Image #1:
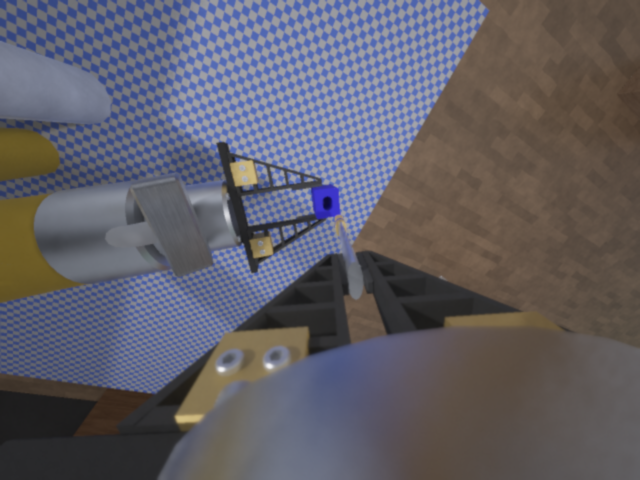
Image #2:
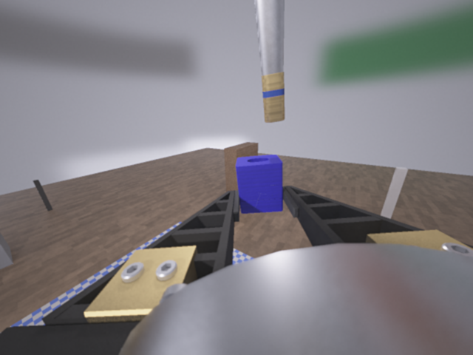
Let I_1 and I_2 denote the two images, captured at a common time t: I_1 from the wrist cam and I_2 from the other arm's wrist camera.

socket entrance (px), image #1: (327, 203)
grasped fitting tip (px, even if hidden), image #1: (339, 221)
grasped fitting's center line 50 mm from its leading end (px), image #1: (345, 243)
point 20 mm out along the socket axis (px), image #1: (332, 208)
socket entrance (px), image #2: (257, 159)
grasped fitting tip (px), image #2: (274, 120)
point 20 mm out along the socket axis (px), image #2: (255, 121)
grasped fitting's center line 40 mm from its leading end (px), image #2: (270, 21)
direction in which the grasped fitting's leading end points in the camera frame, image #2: [0.16, 0.87, 0.47]
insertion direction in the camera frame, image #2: [0.10, 0.94, 0.34]
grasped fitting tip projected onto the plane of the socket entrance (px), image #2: (275, 156)
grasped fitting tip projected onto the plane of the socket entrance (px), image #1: (334, 215)
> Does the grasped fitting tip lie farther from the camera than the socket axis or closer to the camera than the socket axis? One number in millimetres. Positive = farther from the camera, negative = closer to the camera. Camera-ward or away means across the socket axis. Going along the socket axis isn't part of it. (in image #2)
6
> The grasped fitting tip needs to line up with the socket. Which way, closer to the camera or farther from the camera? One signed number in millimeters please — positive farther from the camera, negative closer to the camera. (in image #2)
-6
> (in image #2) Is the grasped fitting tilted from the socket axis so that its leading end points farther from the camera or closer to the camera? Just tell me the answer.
farther
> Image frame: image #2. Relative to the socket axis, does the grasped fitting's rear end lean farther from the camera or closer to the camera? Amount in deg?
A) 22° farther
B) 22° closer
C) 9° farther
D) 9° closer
D
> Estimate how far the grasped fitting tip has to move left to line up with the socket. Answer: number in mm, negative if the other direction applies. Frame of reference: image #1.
5
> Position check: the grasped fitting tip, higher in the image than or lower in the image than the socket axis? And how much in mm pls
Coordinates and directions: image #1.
lower, 10 mm
